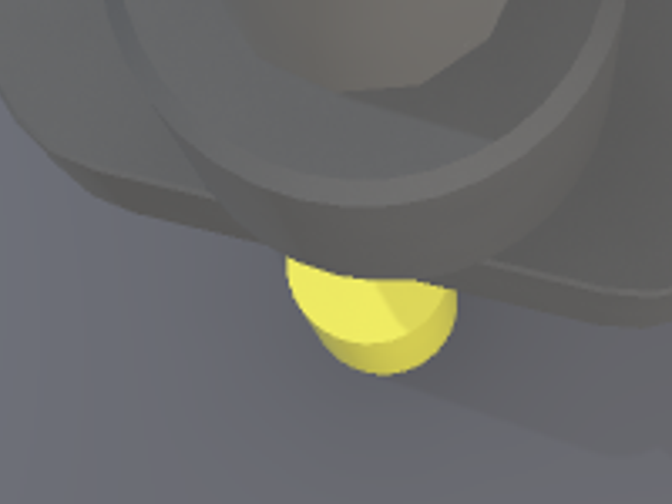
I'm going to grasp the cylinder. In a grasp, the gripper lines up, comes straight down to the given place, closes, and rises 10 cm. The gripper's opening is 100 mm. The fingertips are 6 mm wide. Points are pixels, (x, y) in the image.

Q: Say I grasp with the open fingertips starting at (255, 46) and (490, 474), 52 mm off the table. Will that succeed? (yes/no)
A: no
